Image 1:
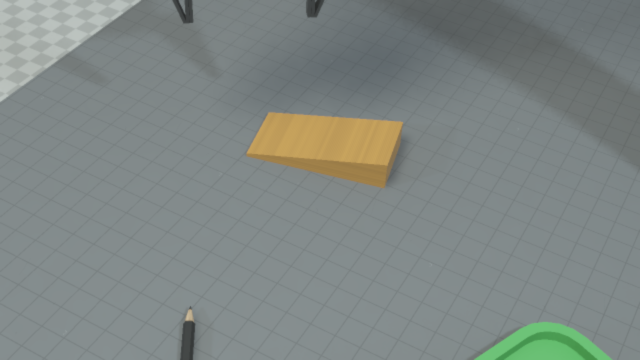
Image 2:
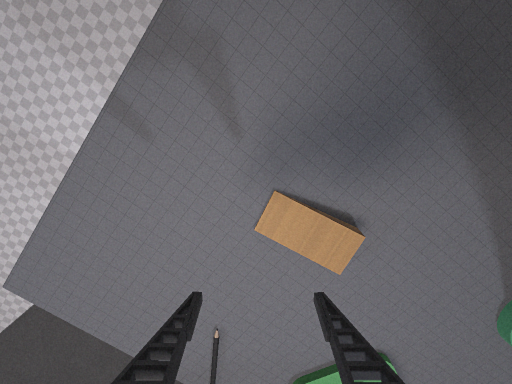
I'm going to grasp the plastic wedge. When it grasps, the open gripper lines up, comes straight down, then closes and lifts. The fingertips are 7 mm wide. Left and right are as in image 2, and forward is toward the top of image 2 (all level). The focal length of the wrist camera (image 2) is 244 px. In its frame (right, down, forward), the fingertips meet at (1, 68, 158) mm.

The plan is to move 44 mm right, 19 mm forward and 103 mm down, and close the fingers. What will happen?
It slips out as the fingers close.

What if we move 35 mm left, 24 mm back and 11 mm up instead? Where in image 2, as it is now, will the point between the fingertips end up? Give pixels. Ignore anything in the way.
(202, 339)

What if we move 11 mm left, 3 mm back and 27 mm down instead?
(243, 274)

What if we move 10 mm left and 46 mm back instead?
(243, 349)

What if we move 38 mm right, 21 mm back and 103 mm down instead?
(293, 243)
